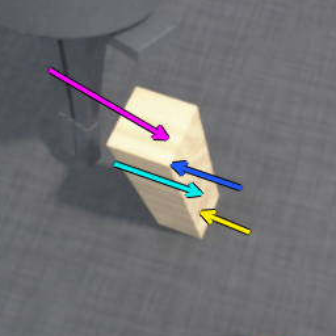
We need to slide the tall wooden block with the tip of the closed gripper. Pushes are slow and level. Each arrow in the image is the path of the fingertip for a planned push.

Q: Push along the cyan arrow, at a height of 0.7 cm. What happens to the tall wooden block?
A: It slides, and turns clockwise by about 60° (seen from above).
